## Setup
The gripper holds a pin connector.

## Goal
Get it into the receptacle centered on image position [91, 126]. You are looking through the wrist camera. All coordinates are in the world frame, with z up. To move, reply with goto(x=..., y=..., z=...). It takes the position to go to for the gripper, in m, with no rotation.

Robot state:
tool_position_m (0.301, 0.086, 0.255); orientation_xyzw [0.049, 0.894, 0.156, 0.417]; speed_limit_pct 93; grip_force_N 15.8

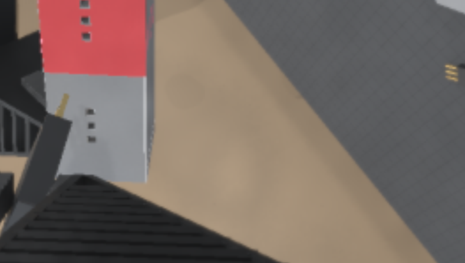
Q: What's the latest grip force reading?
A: 15.8 N
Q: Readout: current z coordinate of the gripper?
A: 0.255
